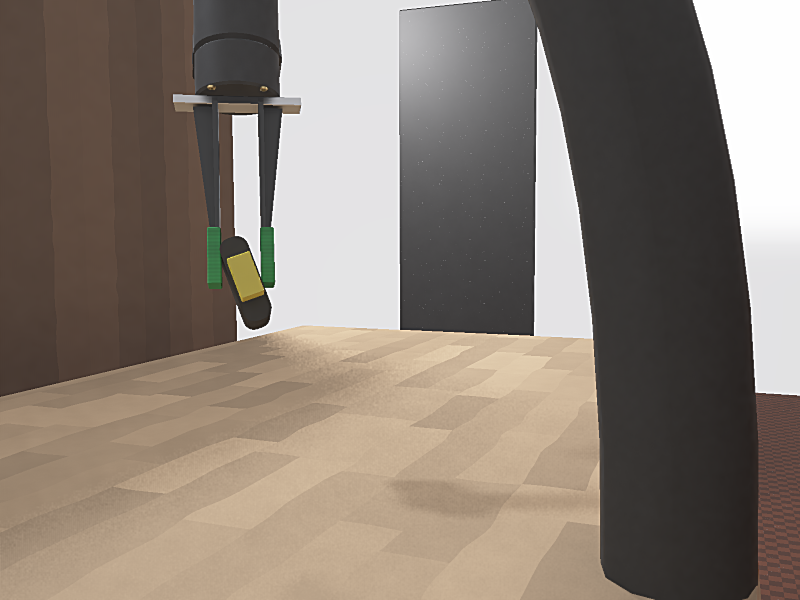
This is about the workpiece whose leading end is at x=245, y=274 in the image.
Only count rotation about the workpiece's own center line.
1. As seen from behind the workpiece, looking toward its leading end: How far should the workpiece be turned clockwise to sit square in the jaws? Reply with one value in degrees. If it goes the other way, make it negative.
-19
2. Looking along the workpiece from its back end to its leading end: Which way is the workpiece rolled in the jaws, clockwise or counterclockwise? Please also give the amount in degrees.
19° clockwise
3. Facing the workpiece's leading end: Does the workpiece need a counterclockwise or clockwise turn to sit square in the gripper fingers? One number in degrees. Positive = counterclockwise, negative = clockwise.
-19
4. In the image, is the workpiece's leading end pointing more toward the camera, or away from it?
toward
